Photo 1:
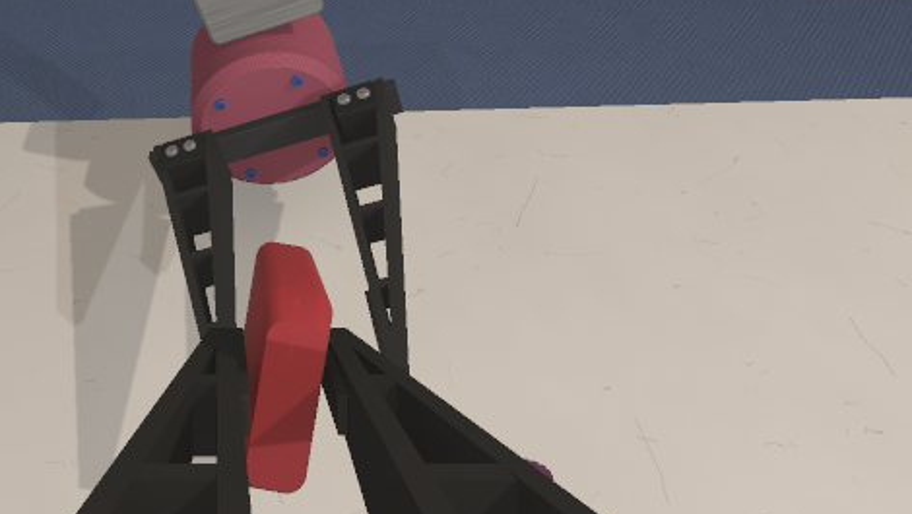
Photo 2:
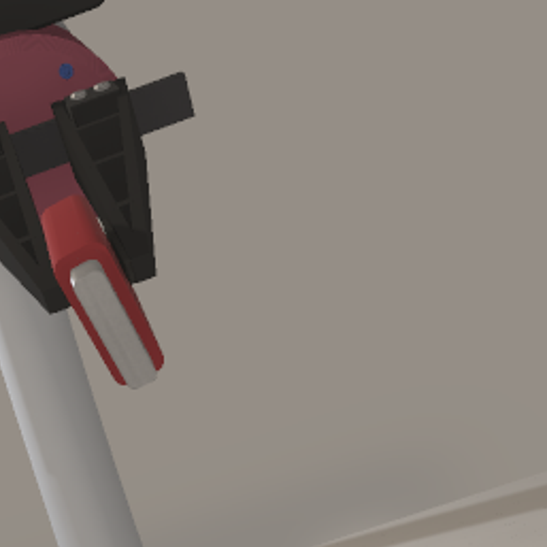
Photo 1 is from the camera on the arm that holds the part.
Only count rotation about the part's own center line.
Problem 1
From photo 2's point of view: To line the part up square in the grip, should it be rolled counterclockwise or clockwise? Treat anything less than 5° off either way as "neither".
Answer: Clockwise
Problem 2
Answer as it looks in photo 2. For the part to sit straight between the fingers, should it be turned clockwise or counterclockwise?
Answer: Clockwise
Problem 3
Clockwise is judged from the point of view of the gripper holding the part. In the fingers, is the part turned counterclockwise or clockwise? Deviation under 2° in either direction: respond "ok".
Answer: Clockwise
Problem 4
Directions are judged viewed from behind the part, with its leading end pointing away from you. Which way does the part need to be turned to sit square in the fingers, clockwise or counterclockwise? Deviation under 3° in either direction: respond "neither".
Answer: Counterclockwise
